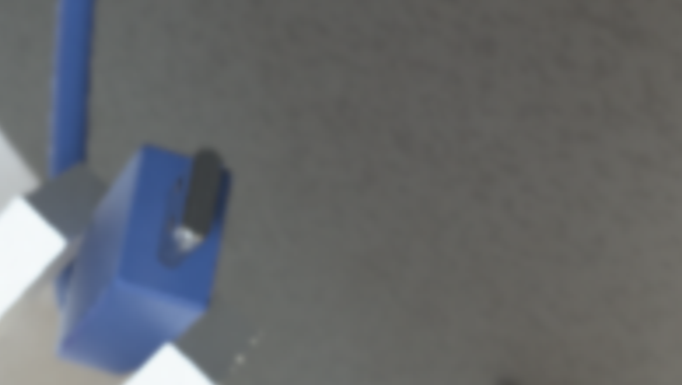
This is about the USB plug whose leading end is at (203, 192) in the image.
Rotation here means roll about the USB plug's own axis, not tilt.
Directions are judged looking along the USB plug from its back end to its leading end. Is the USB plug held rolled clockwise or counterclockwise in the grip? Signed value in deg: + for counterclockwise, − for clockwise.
-30.6
